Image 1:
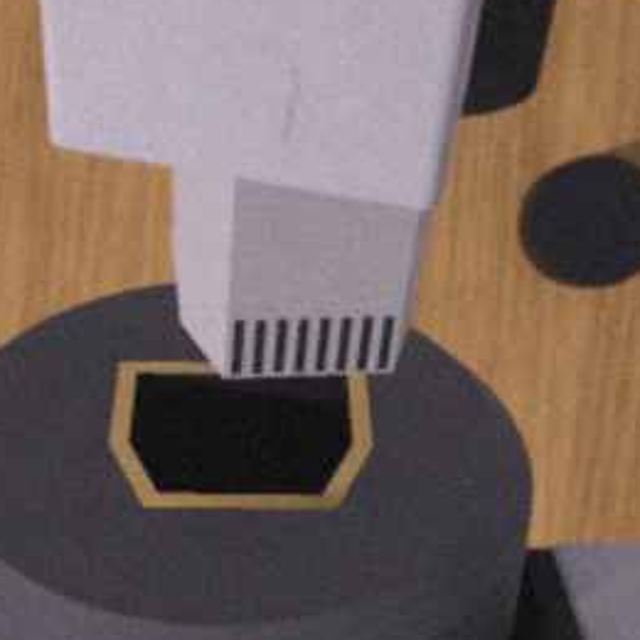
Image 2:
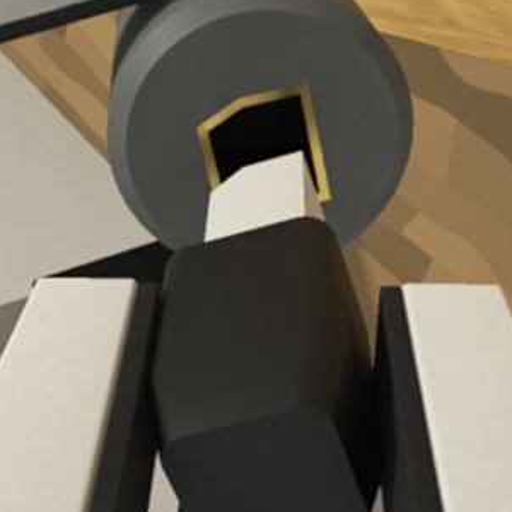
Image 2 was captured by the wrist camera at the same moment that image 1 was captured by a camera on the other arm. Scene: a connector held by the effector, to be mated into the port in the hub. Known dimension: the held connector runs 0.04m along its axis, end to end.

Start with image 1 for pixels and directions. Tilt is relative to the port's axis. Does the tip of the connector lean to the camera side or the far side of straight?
It leans to the far side, by 7.5°.
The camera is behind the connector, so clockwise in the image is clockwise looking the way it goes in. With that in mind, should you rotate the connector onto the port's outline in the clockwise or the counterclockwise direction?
Rotate it in the clockwise direction.
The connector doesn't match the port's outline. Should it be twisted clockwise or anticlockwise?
clockwise
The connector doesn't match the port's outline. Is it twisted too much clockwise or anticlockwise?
anticlockwise
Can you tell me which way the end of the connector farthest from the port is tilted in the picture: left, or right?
Right
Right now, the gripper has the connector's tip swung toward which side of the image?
Left
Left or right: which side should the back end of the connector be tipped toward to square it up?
Left
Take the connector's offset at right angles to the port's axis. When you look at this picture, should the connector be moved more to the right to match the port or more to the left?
left
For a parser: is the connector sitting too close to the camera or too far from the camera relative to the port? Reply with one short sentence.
It is too close to the camera.
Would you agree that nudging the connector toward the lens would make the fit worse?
Yes
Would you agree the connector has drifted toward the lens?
Yes
